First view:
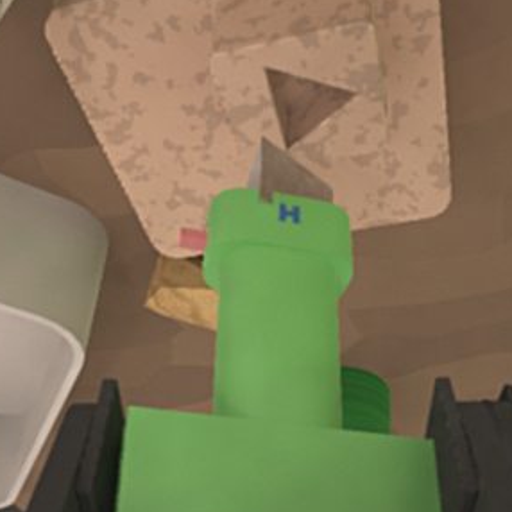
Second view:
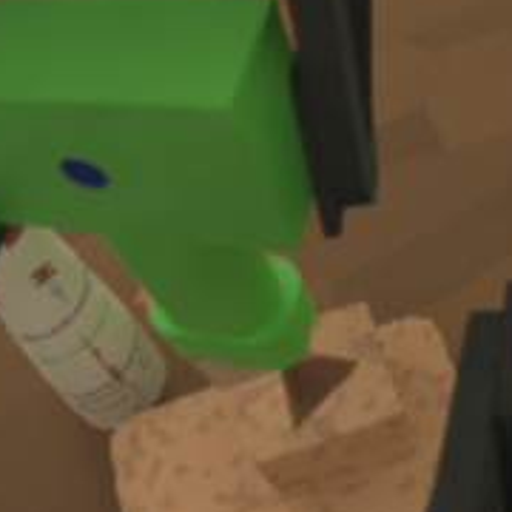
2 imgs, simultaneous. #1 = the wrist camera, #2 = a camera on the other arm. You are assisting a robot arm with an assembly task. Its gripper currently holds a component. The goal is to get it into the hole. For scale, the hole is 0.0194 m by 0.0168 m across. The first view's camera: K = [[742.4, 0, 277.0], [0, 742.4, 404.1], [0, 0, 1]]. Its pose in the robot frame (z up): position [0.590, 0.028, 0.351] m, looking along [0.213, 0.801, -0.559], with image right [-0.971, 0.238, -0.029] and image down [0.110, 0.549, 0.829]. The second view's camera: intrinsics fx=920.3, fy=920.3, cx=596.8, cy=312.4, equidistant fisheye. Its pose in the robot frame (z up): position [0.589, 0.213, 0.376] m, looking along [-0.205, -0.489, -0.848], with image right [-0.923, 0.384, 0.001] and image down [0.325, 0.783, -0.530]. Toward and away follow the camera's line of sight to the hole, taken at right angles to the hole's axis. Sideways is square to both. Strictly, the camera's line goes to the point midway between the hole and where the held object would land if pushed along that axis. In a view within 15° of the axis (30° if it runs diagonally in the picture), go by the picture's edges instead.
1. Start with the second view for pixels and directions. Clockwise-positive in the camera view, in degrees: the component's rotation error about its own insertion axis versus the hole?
28°

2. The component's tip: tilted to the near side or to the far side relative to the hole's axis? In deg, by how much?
7 degrees to the far side

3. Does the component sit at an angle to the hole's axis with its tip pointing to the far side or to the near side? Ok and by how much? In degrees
7 degrees to the far side
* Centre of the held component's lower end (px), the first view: [278, 175]
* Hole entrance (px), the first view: [303, 106]
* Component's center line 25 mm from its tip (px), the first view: [277, 284]
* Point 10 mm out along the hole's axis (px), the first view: [302, 137]
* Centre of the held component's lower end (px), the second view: [261, 349]
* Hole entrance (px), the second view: [309, 378]
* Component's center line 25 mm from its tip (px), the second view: [217, 288]
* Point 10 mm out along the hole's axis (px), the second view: [296, 354]
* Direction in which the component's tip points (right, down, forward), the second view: [-0.05, 0.42, 0.91]
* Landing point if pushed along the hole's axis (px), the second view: [288, 394]
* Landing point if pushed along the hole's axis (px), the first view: [280, 118]

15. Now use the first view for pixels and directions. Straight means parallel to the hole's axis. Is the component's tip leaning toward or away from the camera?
It's leaning toward the camera.

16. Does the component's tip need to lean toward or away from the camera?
It needs to lean away from the camera.

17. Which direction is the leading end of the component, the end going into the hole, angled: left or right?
left

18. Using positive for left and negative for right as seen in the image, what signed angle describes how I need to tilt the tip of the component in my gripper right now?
-2°
